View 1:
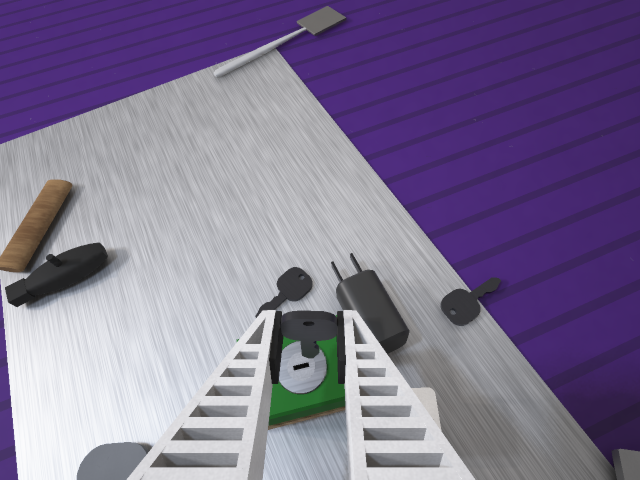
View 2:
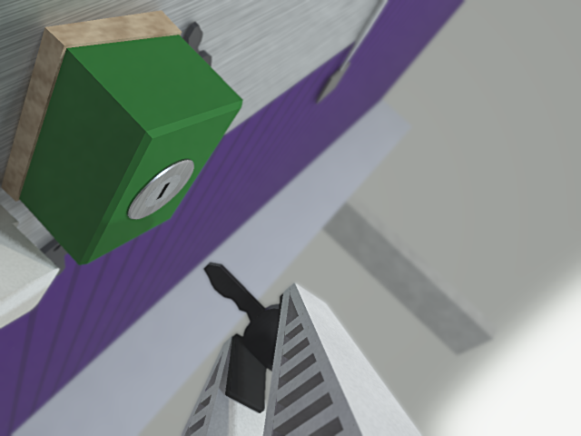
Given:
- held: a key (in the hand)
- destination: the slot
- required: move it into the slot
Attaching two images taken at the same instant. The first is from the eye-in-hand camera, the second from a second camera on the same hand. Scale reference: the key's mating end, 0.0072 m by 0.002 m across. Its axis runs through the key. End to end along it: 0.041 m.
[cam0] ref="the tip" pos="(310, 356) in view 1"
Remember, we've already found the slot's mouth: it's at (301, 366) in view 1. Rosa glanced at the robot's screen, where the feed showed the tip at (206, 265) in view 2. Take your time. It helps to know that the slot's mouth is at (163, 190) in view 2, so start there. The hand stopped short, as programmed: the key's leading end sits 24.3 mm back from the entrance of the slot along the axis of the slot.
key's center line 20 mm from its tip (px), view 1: (309, 338)
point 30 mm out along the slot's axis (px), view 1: (293, 352)
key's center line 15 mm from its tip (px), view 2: (242, 301)
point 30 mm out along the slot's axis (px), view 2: (233, 265)
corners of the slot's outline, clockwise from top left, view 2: (165, 184), (170, 181), (161, 197), (155, 200)
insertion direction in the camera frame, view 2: [-0.69, -0.71, 0.09]
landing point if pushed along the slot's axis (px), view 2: (151, 206)
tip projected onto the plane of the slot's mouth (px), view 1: (315, 366)
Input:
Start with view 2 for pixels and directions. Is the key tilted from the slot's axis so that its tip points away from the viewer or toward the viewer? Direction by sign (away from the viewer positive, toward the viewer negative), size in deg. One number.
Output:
-8
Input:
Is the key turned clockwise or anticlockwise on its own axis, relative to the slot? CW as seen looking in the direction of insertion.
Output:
clockwise
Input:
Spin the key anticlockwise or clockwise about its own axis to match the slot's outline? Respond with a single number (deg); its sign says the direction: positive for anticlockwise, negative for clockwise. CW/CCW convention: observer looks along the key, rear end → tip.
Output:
+13
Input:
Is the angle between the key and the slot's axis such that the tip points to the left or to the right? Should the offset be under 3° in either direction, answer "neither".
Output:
neither
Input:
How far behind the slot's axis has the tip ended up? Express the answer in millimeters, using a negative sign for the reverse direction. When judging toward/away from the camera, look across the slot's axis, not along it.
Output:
+3.5
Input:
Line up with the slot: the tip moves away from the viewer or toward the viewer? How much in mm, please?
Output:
3.5 mm toward
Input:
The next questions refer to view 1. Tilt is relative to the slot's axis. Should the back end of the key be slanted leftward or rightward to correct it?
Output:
It should be slanted leftward.
